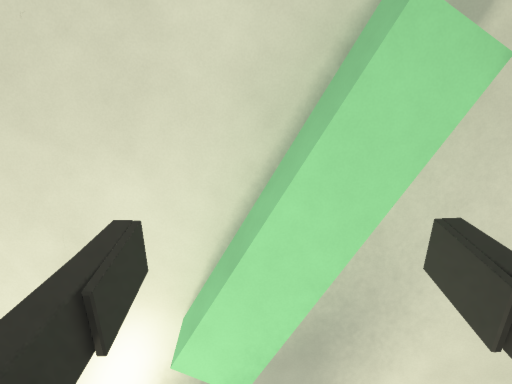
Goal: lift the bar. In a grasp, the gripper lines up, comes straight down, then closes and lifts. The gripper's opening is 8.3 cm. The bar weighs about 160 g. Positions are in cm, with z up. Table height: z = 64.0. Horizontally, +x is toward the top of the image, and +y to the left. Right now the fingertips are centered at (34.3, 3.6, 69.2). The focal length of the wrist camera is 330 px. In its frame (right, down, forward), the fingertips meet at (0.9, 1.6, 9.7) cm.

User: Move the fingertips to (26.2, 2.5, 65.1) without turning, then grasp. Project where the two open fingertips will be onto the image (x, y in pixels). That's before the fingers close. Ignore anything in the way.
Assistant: (212, 343) and (378, 342)

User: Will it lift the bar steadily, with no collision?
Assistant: No

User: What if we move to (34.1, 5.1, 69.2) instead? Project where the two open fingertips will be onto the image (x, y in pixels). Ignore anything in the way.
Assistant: (96, 252) and (377, 250)

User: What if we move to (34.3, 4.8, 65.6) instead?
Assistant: (141, 198) and (351, 196)

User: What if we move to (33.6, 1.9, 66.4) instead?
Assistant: (215, 224) and (433, 222)

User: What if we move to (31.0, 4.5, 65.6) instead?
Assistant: (157, 269) and (350, 267)

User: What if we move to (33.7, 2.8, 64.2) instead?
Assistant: (198, 197) and (386, 196)

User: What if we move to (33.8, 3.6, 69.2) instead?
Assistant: (147, 261) and (424, 258)

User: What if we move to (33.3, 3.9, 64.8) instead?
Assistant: (172, 212) and (366, 211)
